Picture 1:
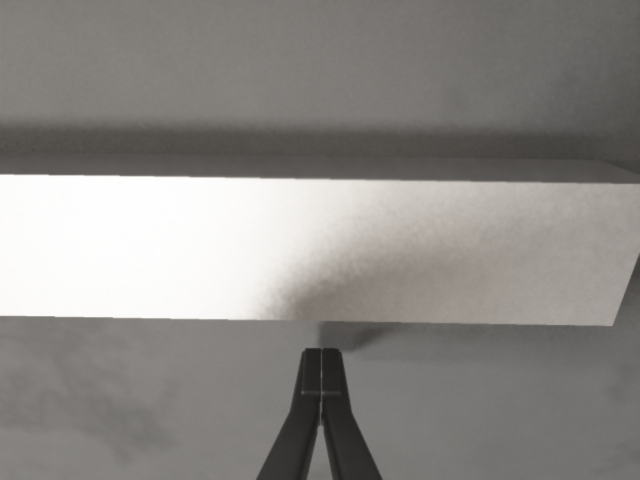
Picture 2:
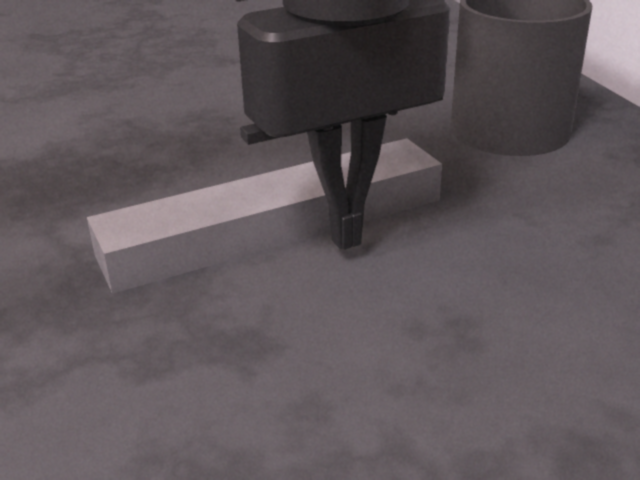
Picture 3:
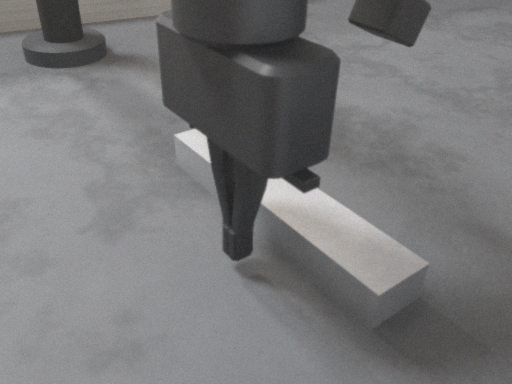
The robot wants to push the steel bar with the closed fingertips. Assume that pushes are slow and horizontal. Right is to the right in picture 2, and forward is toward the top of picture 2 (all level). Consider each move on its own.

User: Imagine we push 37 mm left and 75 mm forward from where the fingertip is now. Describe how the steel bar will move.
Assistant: It slides, and turns counterclockwise by about 35° (seen from above).

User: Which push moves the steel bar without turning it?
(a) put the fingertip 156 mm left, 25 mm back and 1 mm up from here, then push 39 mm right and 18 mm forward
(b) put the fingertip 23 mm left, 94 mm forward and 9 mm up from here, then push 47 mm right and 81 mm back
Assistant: (a)

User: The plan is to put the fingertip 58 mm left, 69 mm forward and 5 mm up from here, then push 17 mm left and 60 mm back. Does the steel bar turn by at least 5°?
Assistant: Yes.

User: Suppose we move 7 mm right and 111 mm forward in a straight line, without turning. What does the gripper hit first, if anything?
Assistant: The steel bar

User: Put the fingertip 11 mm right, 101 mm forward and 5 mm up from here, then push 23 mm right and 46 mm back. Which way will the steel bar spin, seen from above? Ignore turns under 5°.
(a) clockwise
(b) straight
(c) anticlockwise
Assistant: a

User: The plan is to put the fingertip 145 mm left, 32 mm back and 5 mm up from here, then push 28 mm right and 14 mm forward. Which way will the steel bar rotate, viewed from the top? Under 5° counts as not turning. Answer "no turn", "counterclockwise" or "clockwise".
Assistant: no turn

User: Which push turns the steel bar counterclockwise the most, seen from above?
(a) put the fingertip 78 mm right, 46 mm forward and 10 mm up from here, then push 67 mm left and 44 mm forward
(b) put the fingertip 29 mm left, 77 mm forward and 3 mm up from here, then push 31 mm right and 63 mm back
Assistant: (a)

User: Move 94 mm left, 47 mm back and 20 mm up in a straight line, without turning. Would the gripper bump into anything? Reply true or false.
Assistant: false

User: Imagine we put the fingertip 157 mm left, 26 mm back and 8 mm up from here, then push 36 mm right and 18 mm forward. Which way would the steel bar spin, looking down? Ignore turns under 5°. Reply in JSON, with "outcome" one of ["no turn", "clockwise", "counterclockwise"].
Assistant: {"outcome": "no turn"}

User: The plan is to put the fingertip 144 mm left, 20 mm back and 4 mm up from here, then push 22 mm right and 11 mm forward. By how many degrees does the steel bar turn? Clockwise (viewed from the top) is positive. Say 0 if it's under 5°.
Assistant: 0

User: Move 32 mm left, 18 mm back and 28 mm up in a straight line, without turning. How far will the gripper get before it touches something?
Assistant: All the way
